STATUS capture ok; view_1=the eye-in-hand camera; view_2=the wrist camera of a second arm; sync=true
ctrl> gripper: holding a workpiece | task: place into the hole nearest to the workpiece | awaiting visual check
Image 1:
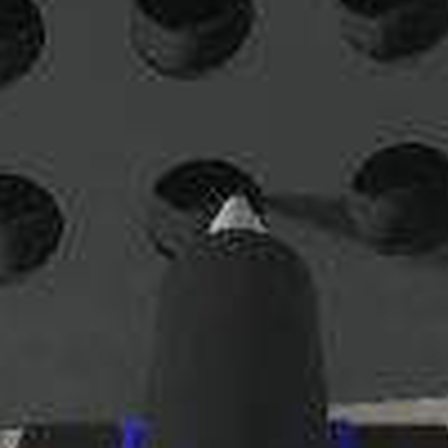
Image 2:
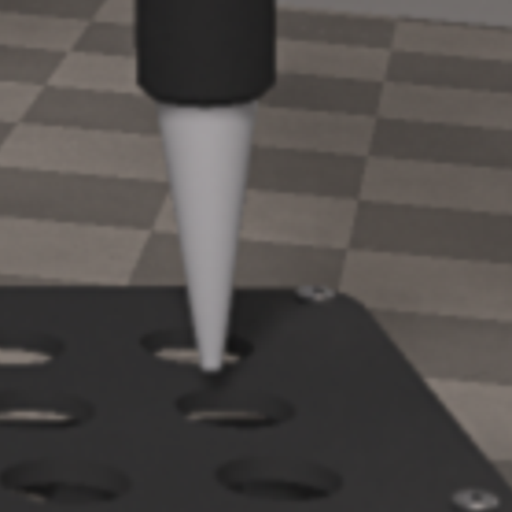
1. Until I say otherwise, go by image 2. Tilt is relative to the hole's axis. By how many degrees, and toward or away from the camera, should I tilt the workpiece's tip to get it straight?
3.6 degrees, toward the camera.

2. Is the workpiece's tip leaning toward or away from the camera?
It's leaning away from the camera.

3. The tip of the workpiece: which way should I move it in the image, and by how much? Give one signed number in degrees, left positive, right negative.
4.7°

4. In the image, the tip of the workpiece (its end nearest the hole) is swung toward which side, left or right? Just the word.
right

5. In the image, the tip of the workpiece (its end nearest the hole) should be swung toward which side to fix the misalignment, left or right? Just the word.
left

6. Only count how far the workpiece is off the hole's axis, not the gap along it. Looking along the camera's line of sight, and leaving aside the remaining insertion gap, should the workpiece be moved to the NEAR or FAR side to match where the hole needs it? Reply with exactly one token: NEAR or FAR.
NEAR

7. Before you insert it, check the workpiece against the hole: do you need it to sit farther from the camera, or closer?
Closer

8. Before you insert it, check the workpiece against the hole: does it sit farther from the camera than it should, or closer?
Farther

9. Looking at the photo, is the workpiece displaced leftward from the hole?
Yes
